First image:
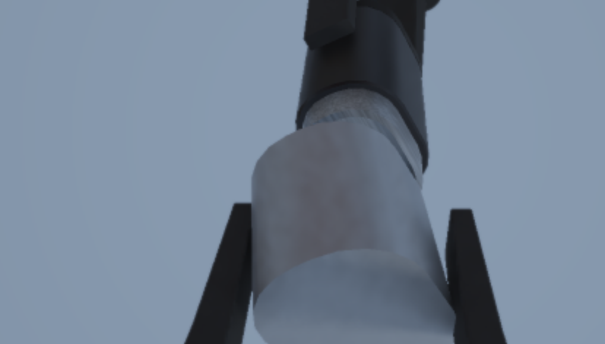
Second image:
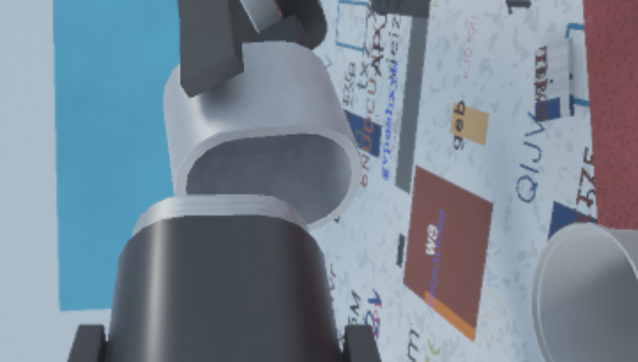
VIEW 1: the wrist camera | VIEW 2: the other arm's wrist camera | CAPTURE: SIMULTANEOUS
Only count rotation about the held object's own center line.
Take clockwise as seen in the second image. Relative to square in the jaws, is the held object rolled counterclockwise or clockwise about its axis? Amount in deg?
27° clockwise
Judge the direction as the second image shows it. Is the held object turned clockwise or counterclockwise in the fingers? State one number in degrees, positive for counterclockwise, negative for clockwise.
-27
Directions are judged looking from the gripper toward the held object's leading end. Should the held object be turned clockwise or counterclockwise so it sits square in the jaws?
Clockwise
